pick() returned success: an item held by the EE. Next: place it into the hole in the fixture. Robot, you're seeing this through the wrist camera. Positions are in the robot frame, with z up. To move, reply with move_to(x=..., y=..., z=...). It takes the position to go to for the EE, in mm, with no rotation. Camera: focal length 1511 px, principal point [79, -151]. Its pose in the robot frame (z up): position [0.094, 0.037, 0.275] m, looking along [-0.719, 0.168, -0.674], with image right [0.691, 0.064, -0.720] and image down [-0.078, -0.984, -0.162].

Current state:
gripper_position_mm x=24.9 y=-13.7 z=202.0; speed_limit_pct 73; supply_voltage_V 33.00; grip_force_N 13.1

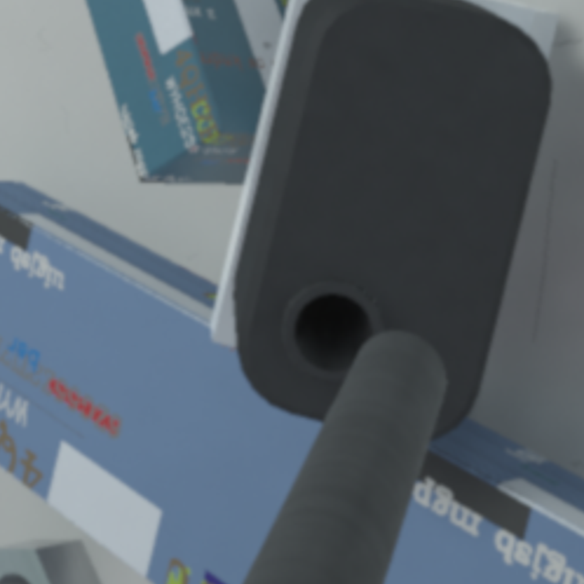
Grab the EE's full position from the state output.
x=24.9 y=-13.7 z=202.0
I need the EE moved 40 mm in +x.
move_to(x=64.9, y=-13.7, z=202.0)
